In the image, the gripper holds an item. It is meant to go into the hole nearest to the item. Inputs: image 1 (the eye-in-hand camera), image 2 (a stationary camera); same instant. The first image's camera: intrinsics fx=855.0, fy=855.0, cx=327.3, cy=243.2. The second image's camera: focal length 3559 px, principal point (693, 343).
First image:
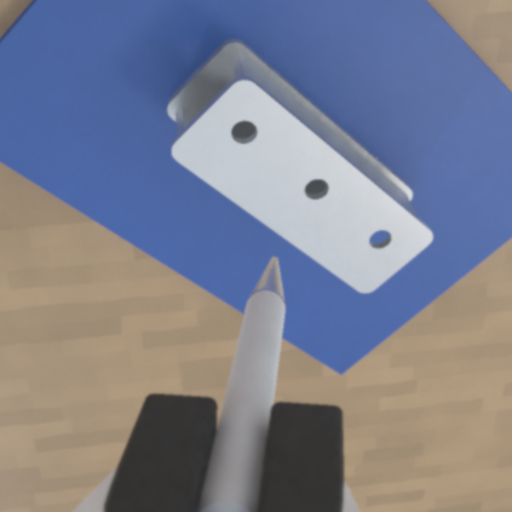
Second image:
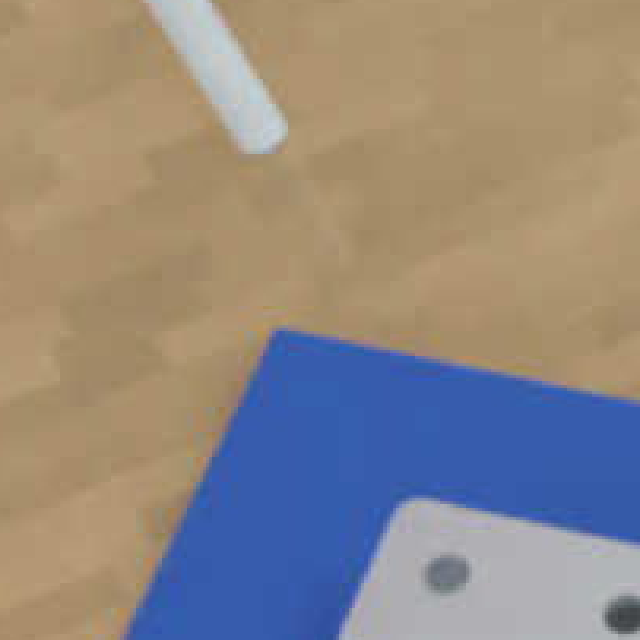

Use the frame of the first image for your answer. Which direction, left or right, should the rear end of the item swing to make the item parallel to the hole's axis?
Right

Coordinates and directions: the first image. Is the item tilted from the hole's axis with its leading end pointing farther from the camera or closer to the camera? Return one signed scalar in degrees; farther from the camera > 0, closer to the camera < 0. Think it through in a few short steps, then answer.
Leading end at (274, 259)
50 mm back along its center line: (254, 371)
If it were straight, that would be at (317, 443)
The difference has a component of 69.1 px closer to the camera
At about 4.12 px/mm, that's 69.1 / 4.12 = 16.8 mm
Its rear end leans asin(16.8 / 50) = 20° that way, so its leading end points farther from the camera
Answer: 20

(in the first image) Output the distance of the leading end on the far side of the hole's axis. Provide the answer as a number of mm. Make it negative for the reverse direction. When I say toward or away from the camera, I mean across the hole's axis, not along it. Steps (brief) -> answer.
The first image: leading end at (274, 259), hole at (244, 132)
The second image: leading end at (346, 266), hole at (446, 574)
Let g be the gap along the axis, d the offset away from the first image's camera, and s the offset to the right in the first image
s ≈ 0.1 mm
In the first image it looks 27.6 mm out along the axis: 0.5 g + 0.86 d = 27.6
In the second image it looks 46.9 mm out along the axis: 0.58 g - 0.75 d + 0.32 s = 46.9
Solving: g = 69.8 mm, d = -8.5 mm
Answer: -8.5
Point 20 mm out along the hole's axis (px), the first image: (253, 169)
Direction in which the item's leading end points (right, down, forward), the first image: [0.00, -0.33, 0.94]
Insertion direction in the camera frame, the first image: [-0.19, -0.60, 0.78]
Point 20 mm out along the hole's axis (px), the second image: (428, 501)
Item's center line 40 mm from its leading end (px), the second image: (215, 60)
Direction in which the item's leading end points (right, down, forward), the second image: [0.39, 0.70, 0.60]
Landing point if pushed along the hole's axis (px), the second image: (416, 539)
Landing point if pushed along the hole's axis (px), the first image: (238, 105)
